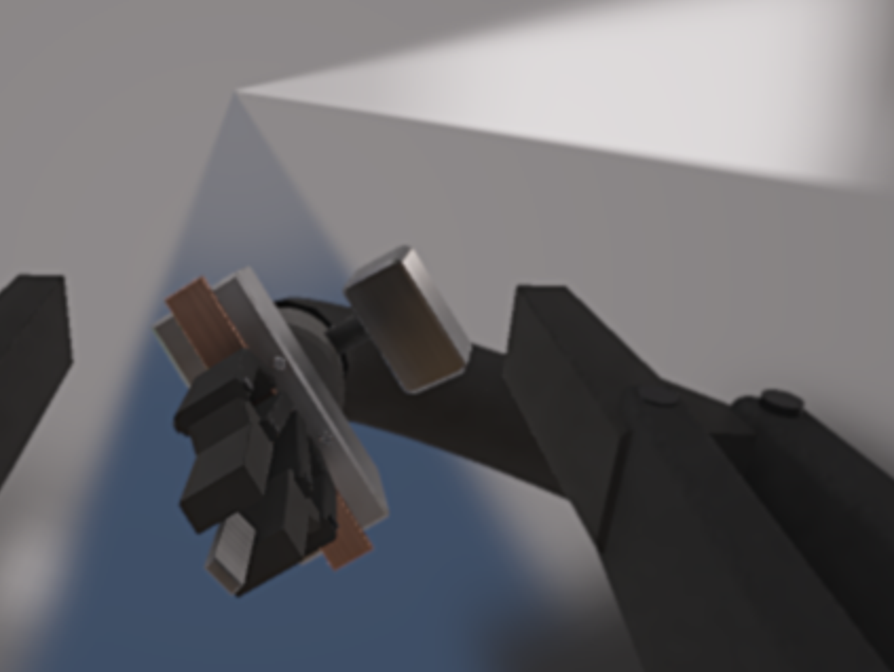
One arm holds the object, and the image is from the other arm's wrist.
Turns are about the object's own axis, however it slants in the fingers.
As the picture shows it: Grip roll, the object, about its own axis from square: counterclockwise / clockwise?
Counterclockwise
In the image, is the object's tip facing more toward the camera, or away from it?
Toward
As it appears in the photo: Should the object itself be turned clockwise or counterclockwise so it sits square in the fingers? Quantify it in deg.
14° clockwise
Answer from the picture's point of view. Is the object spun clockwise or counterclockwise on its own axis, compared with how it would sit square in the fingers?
Counterclockwise
